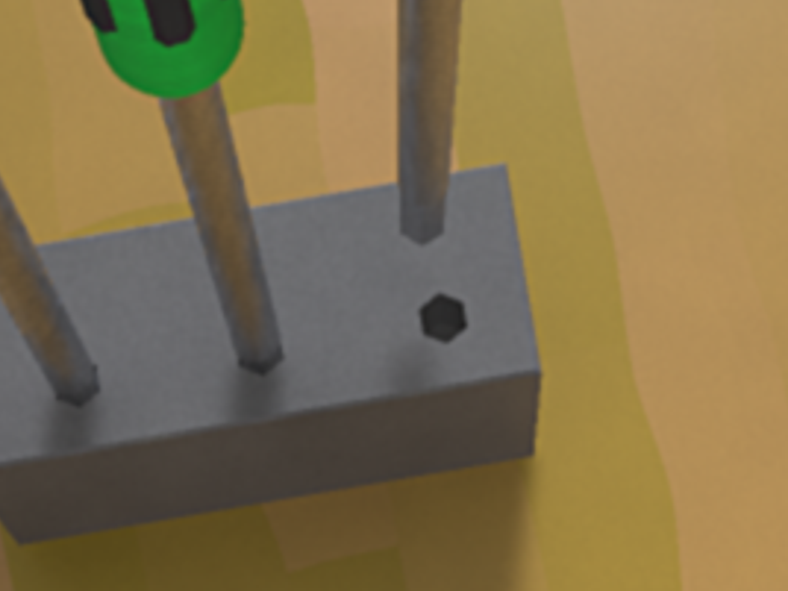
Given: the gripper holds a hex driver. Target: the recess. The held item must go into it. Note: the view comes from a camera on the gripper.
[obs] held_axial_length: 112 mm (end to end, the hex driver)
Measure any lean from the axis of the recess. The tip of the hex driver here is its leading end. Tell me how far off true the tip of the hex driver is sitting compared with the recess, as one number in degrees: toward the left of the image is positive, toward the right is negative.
3°

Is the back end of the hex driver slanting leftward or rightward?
It slants rightward.

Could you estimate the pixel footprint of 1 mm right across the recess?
8.4

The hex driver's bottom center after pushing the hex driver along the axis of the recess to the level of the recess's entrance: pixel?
(423, 258)

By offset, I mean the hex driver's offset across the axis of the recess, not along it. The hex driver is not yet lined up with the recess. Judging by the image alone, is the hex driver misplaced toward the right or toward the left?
Toward the left

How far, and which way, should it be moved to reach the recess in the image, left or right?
2.0 mm right

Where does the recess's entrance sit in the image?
(443, 318)

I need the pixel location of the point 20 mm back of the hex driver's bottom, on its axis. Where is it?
(424, 128)

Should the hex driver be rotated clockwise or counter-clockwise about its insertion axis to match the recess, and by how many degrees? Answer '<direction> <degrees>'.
counter-clockwise 10

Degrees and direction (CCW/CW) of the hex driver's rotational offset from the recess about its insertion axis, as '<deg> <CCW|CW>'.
10 CW

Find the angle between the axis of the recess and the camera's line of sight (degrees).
27

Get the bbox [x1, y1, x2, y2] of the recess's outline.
[419, 293, 467, 343]

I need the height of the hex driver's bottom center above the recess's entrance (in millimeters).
7.6

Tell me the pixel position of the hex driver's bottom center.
(421, 221)

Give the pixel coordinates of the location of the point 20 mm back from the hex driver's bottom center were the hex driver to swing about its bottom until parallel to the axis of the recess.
(415, 107)

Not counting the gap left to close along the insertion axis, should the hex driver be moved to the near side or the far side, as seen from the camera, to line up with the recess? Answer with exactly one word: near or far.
near

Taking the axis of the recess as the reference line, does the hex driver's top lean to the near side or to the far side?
Near side
